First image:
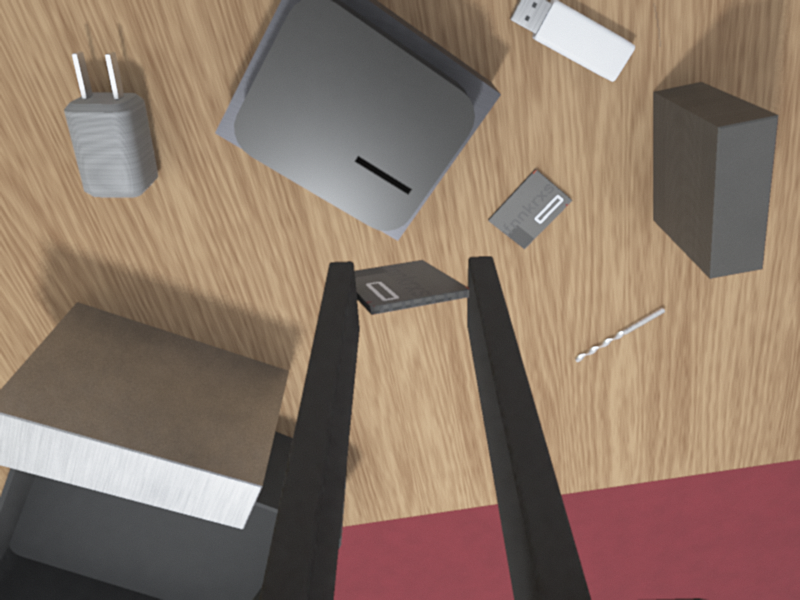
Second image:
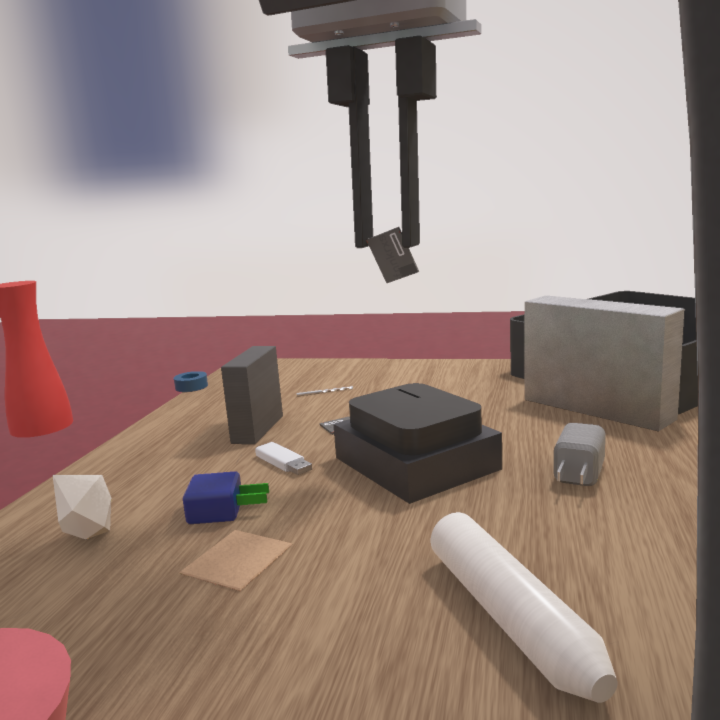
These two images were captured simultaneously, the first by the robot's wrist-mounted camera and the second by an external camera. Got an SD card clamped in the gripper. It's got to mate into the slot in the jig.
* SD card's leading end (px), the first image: (381, 269)
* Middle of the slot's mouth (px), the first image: (383, 175)
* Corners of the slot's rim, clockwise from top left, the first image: (358, 155), (412, 189), (408, 195), (354, 161)
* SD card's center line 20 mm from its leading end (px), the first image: (405, 288)
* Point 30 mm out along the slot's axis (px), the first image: (383, 203)
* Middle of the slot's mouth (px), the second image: (408, 393)
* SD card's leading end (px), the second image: (402, 277)
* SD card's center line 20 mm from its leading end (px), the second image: (390, 250)
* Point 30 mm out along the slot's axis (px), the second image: (406, 351)
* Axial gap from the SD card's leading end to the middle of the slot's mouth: 79.7 mm
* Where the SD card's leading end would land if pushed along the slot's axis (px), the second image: (408, 393)
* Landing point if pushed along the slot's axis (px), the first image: (383, 175)
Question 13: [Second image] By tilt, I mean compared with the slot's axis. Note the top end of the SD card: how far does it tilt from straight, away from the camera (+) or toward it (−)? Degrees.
-6°
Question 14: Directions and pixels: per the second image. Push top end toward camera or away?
away
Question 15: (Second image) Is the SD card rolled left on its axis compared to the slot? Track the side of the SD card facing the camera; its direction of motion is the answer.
No
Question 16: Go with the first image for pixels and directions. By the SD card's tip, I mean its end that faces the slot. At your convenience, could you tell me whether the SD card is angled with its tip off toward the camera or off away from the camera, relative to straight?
Away
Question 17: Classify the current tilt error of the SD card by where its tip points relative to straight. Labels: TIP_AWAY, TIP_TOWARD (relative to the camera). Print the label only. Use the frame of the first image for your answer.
TIP_AWAY
